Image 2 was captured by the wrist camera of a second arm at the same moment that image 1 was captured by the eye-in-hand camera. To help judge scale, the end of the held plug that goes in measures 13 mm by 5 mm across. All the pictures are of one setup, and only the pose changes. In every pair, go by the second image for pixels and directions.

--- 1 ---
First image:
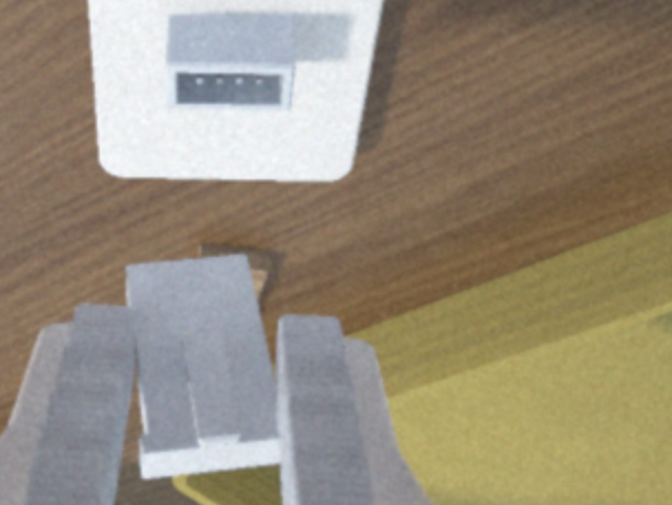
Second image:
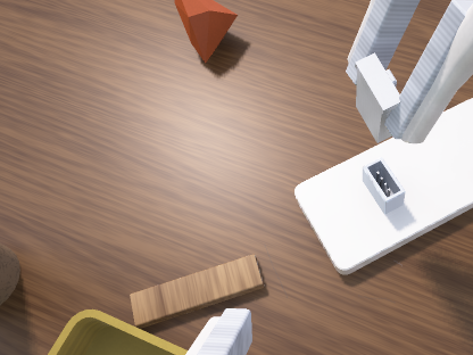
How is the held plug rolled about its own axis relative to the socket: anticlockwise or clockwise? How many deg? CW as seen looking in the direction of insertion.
Clockwise, 1.4°
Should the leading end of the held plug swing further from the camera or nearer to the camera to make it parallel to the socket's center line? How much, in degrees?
Nearer, 9.7°
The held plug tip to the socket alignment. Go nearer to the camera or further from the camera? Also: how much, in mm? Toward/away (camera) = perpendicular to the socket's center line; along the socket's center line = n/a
Nearer, 3.3 mm
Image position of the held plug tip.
[374, 121]
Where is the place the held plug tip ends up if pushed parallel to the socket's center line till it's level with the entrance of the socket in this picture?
[372, 169]
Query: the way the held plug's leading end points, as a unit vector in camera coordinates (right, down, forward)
[0.01, 0.20, 0.98]

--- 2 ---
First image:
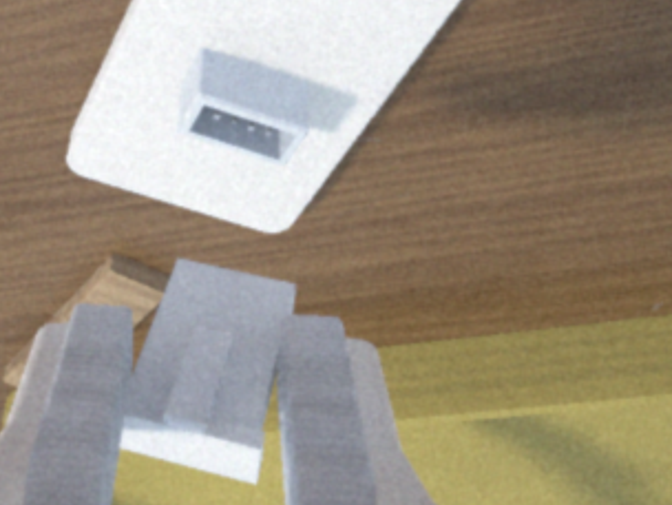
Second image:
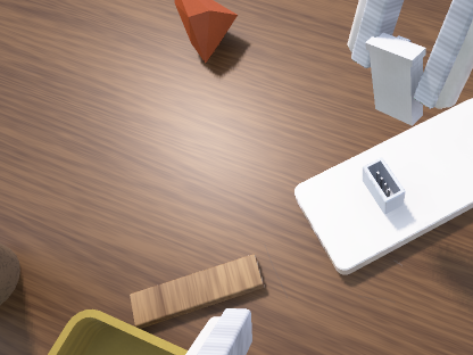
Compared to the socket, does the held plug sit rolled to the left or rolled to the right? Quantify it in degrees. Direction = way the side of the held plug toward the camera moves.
Right, 21.2°
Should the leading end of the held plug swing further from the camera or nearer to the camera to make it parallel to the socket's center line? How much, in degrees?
Further, 11.5°
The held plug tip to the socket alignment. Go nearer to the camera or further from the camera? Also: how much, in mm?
Nearer, 5.1 mm
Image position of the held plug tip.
[398, 112]
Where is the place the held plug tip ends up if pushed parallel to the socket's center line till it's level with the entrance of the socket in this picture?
[392, 166]
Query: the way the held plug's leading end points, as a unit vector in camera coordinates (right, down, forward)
[0.15, 0.55, 0.82]
